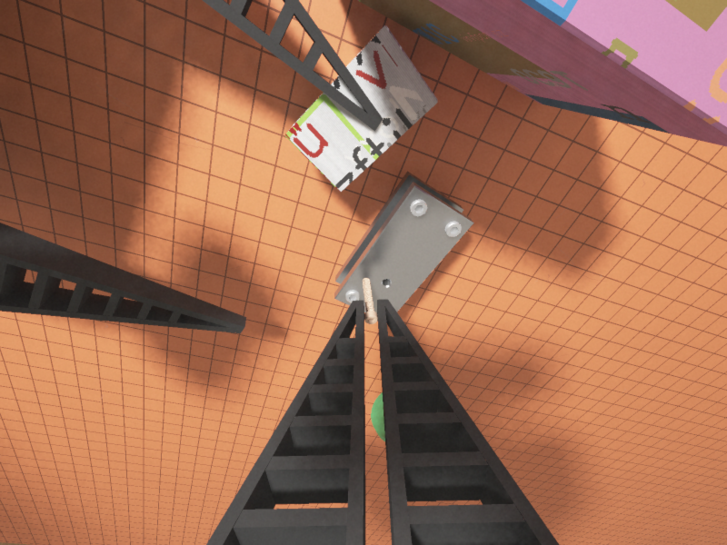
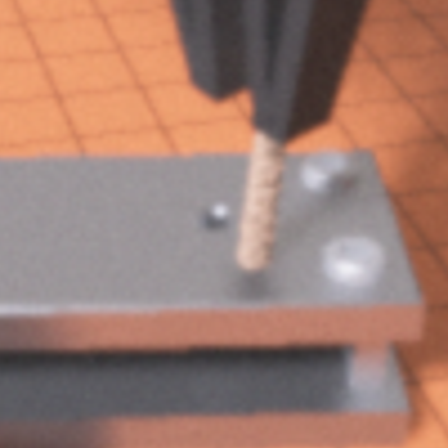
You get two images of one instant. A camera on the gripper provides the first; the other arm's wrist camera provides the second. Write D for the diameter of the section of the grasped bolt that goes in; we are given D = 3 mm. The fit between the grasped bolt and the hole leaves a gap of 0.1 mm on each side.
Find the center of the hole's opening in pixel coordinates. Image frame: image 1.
(386, 283)
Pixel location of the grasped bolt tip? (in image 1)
(366, 280)
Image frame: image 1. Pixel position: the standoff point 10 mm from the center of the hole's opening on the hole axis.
(389, 298)
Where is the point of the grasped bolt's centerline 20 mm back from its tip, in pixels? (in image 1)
(371, 319)
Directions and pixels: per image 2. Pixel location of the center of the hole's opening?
(214, 218)
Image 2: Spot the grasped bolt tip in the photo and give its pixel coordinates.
(254, 262)
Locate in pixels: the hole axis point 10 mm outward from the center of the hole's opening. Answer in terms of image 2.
(218, 127)
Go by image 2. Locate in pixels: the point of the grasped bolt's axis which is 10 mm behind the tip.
(268, 162)
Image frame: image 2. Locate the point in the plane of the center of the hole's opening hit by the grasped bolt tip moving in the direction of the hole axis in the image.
(253, 265)
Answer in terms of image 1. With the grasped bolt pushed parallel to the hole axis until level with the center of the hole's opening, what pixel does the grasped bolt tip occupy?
(365, 280)
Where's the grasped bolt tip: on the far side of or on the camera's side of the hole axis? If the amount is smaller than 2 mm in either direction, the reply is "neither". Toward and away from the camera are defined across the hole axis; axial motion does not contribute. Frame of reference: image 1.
Camera's side
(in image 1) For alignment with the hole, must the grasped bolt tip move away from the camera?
Yes
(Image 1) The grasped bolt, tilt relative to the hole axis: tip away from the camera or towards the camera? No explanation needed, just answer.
Towards
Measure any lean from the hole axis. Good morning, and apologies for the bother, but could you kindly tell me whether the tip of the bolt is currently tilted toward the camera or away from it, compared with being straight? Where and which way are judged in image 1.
Toward
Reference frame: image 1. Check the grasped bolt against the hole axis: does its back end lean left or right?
Right
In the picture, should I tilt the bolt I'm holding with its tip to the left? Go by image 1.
No
